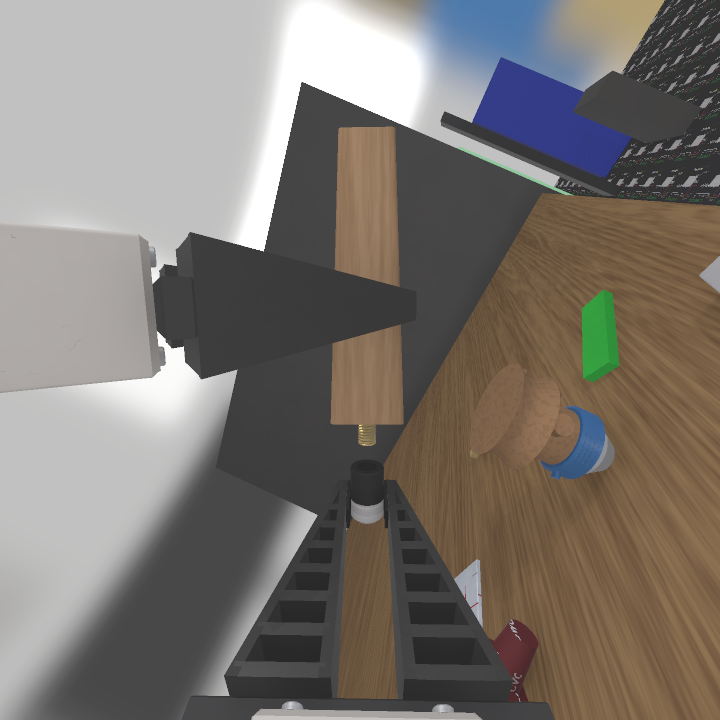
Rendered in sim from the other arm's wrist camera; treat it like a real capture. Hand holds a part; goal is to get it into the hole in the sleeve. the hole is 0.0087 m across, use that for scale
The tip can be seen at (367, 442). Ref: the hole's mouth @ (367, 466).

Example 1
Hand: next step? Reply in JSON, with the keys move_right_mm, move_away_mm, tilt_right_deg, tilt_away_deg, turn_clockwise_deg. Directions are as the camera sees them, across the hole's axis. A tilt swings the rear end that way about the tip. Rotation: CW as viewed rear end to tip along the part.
{"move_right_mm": 0.0, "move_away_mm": 0.0, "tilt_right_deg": 0, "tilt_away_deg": 0, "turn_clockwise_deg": 0}
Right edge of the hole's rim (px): (377, 466)

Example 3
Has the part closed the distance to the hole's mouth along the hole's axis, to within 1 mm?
No
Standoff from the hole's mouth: 11.0 mm
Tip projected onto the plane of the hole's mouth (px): (367, 466)
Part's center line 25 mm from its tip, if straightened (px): (367, 386)
